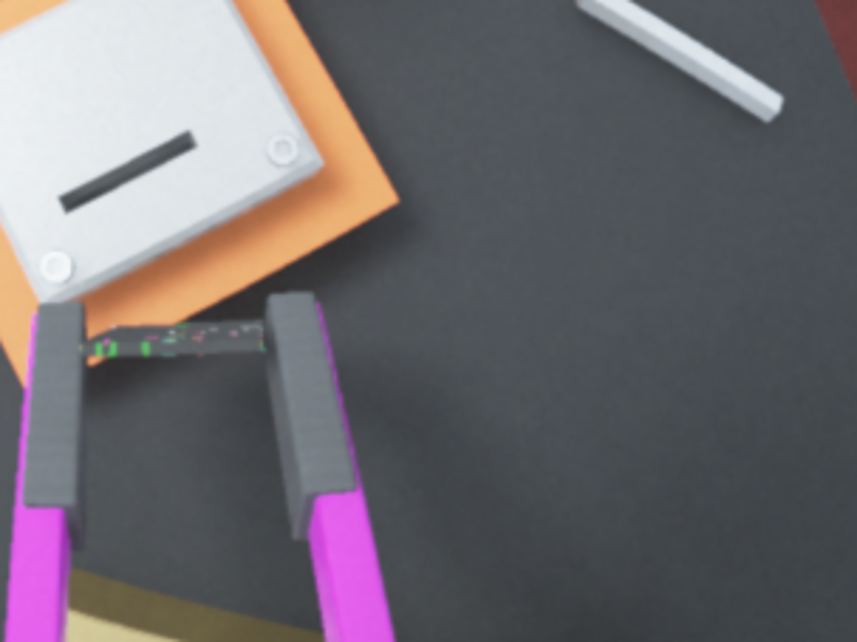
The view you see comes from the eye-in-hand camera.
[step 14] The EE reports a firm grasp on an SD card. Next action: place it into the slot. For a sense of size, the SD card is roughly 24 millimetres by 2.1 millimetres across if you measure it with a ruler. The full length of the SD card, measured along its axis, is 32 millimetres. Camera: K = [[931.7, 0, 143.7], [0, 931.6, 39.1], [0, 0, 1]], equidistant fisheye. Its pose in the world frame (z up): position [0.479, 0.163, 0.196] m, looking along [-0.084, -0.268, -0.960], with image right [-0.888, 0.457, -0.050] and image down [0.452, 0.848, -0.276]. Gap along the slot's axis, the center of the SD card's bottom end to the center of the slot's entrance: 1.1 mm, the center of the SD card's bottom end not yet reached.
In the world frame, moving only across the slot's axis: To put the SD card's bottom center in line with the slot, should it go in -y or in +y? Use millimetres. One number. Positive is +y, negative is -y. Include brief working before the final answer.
Move right ≈ -10.3 mm, along [-0.89, 0.46, 0.00]
Move down in the image ≈ -26.5 mm, along [0.46, 0.89, 0.00]
y: -10.3 × 0.46 + -26.5 × 0.89 = -28.3 mm
=> -28.3

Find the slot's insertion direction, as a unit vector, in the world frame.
[0.00, 0.00, -1.00]

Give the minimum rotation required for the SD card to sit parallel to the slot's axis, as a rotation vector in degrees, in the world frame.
[0, -5, 0]

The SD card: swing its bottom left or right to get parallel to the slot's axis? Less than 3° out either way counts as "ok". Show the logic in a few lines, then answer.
Bottom at (190, 329)
30 mm back along its center line: (172, 346)
If it were straight, that would be at (189, 336)
The difference has a component of 17.5 px left
At about 7.59 px/mm, that's 17.5 / 7.59 = 2.3 mm
Its tail end leans asin(2.3 / 30) = 4° that way, so its bottom points right
=> left

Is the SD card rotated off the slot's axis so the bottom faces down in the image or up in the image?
up

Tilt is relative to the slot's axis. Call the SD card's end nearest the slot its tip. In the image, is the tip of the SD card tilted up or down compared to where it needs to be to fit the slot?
up

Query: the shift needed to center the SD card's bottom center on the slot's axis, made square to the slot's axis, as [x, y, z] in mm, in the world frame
[-2.9, -28.3, 0.0]

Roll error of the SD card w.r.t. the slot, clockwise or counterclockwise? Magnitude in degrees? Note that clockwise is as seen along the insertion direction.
clockwise, 25°

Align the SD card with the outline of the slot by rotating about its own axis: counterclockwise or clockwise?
counterclockwise

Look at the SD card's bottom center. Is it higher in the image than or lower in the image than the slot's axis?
lower

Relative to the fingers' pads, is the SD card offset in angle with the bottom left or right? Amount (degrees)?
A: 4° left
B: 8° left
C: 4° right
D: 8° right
D

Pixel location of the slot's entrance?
(127, 172)

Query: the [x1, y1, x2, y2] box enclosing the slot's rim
[56, 128, 199, 215]

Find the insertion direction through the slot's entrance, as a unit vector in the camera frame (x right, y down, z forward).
[0.05, 0.28, 0.96]

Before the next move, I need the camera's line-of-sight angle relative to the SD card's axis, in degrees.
6°

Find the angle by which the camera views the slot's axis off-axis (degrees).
9°

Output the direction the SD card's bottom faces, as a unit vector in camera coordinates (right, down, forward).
[0.13, 0.23, 0.97]

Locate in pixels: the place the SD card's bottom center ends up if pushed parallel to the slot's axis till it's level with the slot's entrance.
(190, 329)
